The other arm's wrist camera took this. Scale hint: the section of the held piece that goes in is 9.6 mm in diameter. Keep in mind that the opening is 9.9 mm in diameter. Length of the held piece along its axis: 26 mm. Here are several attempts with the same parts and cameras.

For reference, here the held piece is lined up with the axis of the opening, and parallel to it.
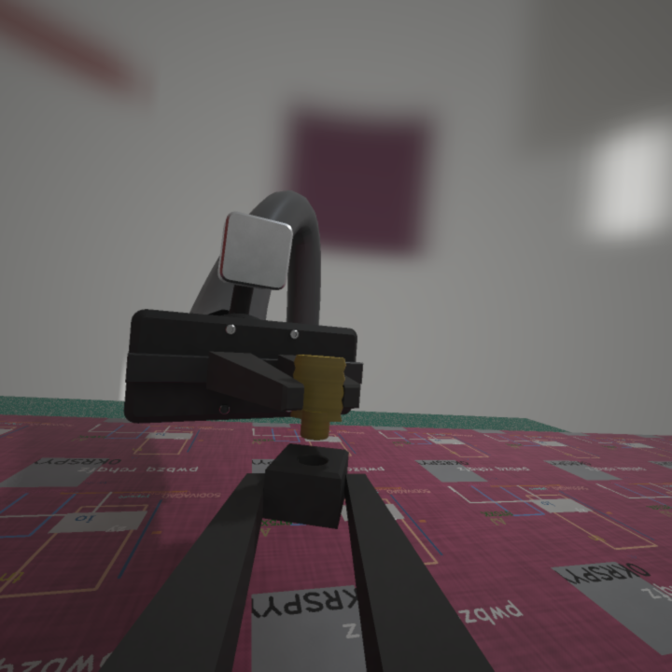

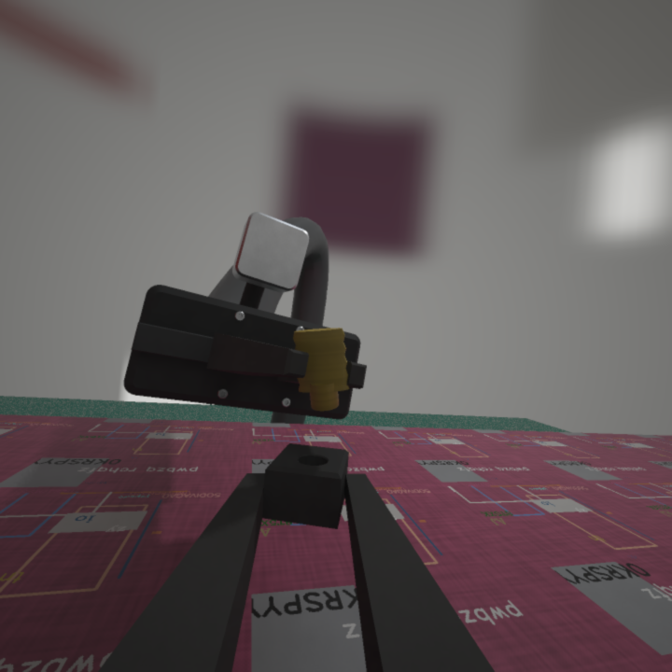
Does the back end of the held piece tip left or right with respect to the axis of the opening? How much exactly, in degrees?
9° left

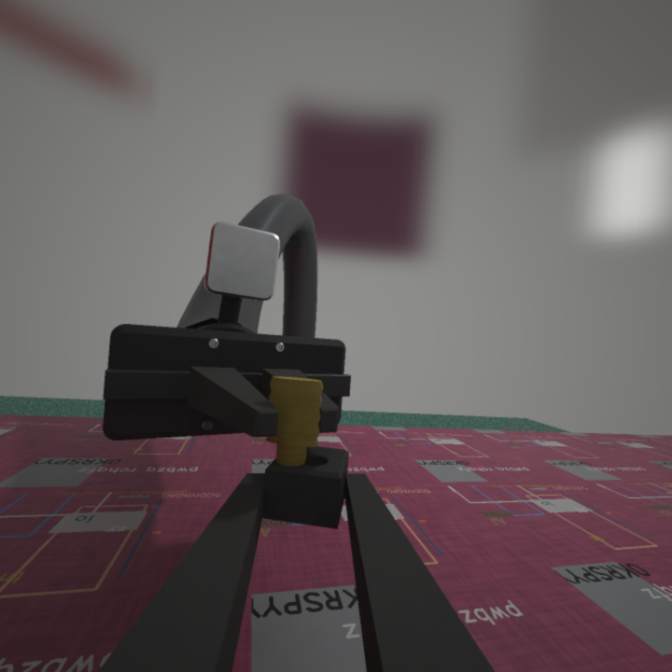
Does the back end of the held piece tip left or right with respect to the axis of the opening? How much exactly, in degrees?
0°

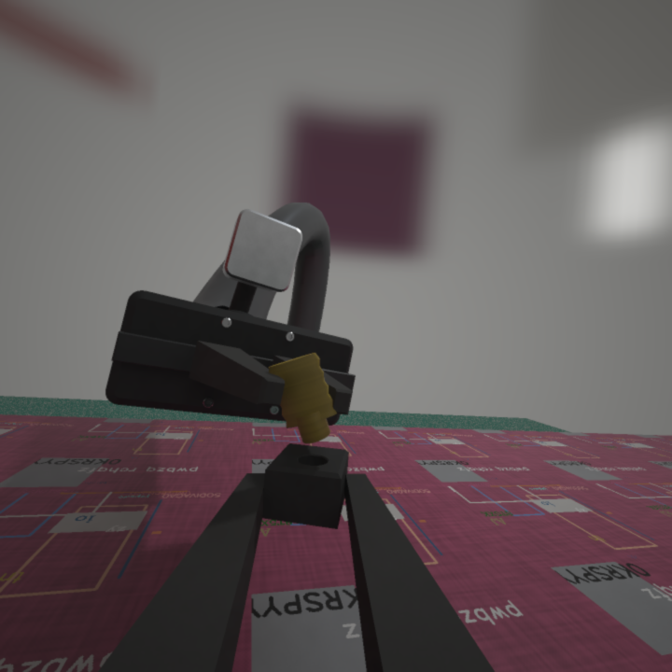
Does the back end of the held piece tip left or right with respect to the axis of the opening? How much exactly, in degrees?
22° left

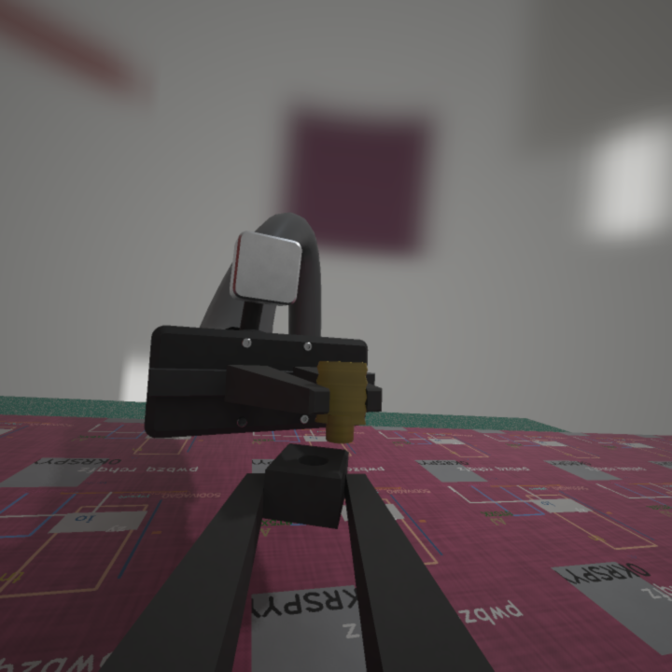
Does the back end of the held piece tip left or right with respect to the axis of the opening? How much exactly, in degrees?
2° left

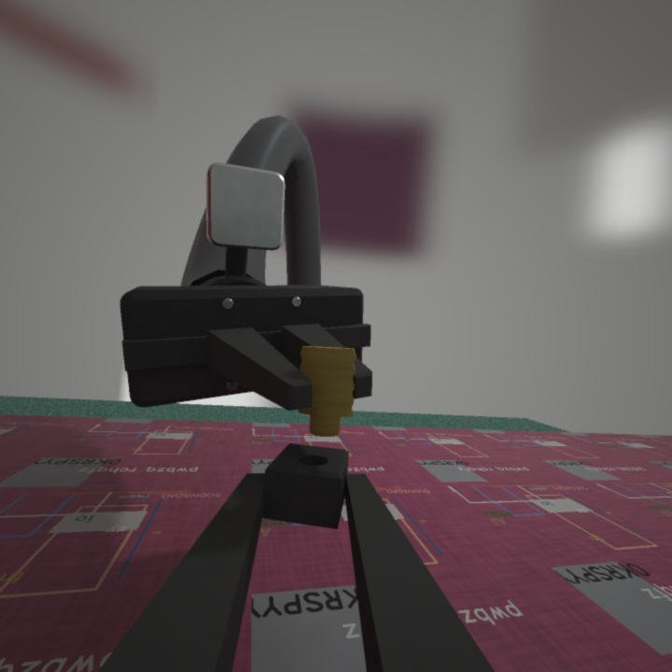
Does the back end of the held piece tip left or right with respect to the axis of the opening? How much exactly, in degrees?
2° left

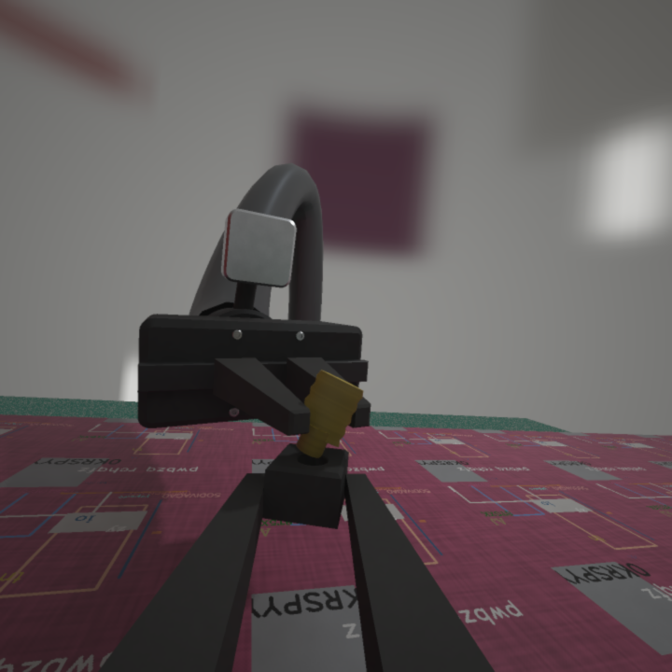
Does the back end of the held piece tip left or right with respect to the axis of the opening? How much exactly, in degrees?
22° right

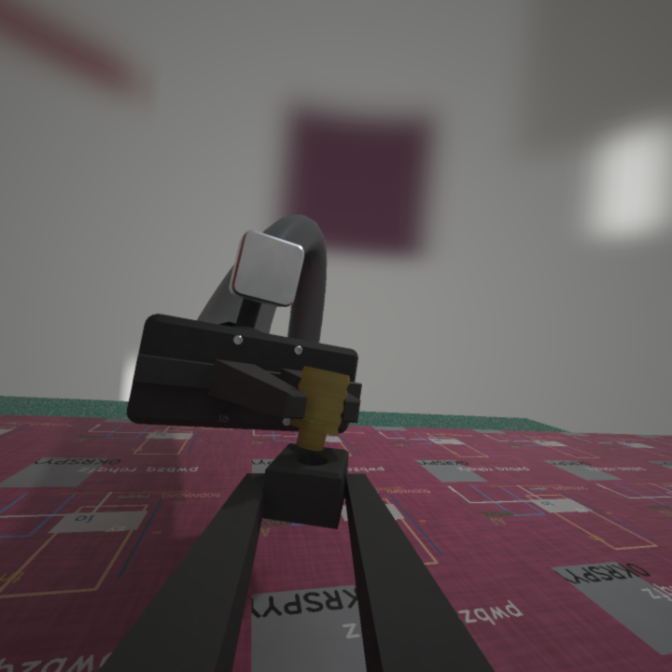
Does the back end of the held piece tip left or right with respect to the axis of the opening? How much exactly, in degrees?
9° right
